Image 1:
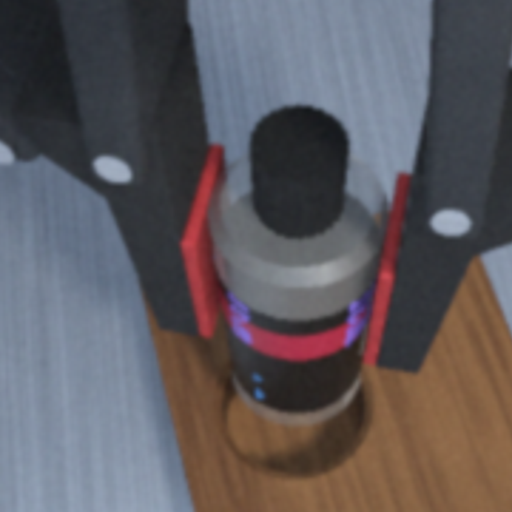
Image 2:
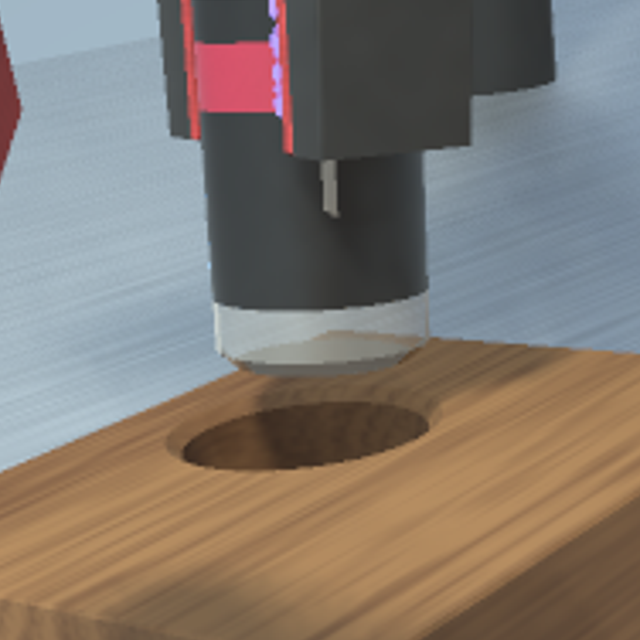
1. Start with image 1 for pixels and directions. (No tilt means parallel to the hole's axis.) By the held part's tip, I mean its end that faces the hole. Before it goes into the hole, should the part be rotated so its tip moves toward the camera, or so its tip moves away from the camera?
It should be rotated so its tip moves away from the camera.

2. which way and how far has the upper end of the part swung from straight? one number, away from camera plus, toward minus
+5°

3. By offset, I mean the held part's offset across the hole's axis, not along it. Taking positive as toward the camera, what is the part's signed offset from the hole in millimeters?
-4.0 mm

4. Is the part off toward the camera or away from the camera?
away from the camera
